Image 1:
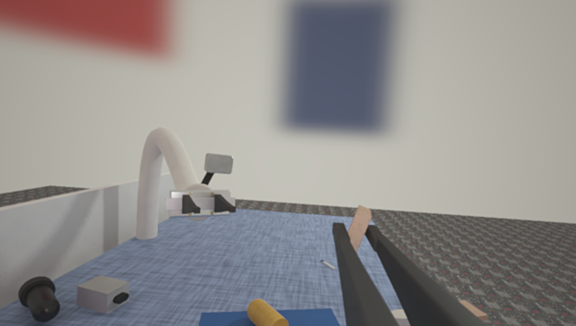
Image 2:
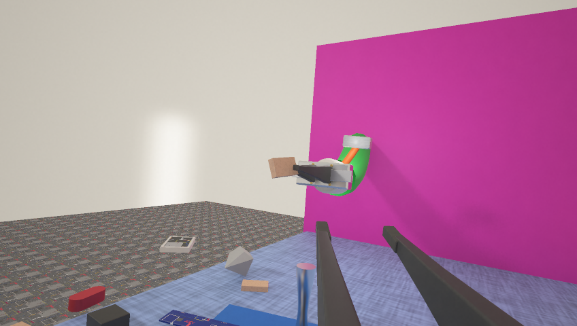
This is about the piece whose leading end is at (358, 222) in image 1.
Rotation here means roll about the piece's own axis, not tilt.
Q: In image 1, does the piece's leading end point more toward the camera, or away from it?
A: away
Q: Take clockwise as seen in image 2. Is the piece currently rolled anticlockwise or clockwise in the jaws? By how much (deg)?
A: anticlockwise, 19°
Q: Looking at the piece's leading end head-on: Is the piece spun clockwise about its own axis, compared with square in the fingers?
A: no
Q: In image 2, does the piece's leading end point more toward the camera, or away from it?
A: toward
